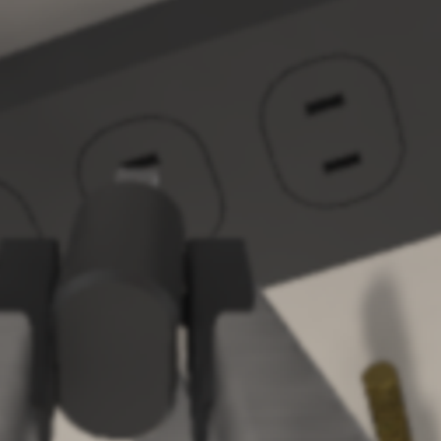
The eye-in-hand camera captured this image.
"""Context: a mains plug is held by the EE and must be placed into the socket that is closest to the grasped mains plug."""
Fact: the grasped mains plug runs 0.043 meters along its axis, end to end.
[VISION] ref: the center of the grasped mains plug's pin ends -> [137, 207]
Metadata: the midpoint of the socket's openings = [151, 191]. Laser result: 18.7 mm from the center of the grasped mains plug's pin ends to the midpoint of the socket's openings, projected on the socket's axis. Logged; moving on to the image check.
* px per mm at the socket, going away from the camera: 4.6
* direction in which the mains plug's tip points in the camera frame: [0.08, -0.46, 0.89]
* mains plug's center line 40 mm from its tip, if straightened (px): [135, 364]
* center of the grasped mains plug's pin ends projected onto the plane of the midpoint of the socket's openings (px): [138, 154]
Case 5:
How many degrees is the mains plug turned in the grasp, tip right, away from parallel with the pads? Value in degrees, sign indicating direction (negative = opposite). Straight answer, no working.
+5
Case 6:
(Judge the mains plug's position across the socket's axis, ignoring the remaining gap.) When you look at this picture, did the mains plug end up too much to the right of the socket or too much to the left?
left
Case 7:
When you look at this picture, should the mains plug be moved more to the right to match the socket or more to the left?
right
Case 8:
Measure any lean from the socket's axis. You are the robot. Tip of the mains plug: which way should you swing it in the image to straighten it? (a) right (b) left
b
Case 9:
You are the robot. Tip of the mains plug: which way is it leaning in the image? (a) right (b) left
a
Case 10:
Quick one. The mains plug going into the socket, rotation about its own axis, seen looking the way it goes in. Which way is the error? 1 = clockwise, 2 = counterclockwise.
1
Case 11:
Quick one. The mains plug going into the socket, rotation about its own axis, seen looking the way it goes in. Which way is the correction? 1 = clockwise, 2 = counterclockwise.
2
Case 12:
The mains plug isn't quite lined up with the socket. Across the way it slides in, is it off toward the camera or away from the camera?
toward
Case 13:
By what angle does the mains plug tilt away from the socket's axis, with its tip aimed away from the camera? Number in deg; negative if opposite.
+3
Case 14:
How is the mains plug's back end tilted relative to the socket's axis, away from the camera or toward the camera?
toward
